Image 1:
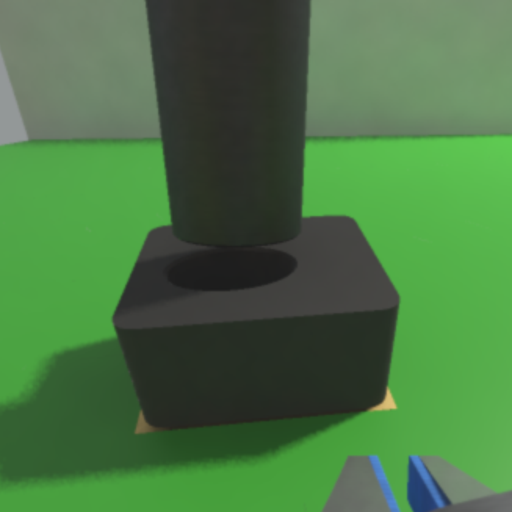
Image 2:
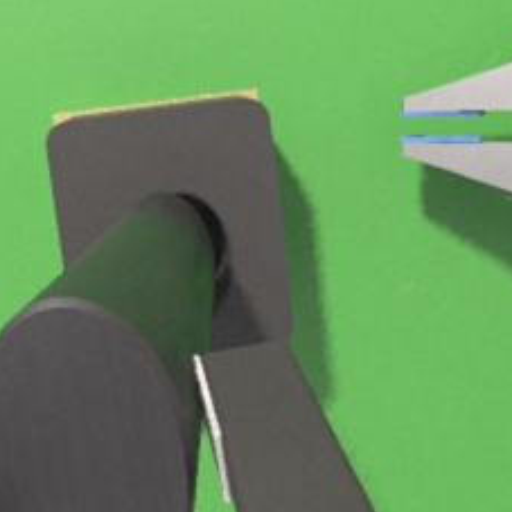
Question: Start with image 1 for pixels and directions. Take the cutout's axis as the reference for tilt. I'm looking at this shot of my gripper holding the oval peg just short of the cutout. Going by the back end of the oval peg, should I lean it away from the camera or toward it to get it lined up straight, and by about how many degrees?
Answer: Toward the camera, 4°

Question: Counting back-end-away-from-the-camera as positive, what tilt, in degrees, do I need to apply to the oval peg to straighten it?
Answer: -4 degrees

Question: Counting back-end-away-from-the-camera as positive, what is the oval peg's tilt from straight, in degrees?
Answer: 4 degrees

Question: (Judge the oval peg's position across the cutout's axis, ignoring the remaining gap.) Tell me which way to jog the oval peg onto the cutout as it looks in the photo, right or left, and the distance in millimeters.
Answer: Left, 3.4 millimeters

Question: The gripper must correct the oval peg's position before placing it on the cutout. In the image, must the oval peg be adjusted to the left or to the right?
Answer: To the left

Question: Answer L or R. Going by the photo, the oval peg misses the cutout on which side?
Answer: R

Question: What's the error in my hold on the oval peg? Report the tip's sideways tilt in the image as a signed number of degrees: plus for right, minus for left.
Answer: -4°

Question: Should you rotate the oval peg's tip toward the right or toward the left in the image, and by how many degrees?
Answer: Toward the right, 4°

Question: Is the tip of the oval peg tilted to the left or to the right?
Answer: The tip is tilted to the left.

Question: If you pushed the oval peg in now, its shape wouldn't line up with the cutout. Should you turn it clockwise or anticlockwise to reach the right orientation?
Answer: Turn it clockwise.

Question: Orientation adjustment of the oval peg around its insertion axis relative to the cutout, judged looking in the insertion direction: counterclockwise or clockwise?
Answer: clockwise

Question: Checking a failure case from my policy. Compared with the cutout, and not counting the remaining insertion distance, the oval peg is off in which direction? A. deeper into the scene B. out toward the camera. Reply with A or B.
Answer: A
